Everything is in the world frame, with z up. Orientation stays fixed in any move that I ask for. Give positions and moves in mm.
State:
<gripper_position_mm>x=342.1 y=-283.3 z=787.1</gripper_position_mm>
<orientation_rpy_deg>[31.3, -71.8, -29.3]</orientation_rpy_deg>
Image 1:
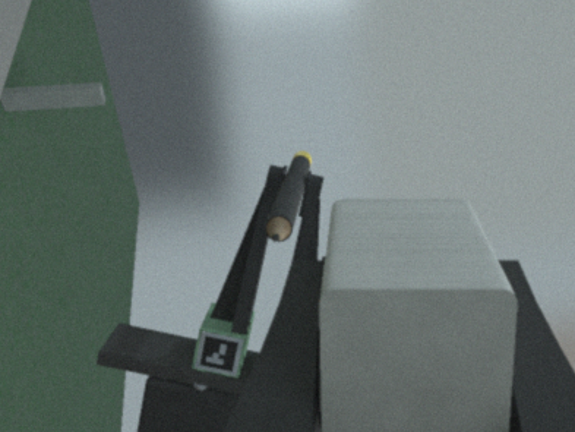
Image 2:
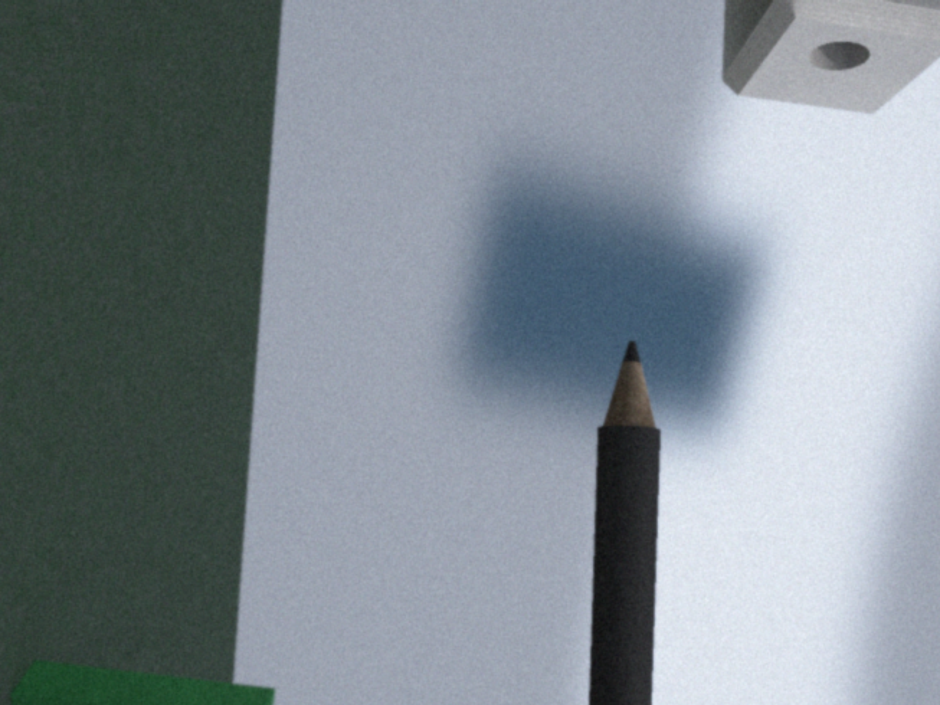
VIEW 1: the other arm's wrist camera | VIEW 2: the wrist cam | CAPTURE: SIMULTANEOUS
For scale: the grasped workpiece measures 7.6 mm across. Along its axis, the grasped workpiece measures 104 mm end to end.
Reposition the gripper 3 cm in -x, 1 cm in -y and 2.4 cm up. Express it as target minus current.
x=-30.0 y=-10.0 z=24.0
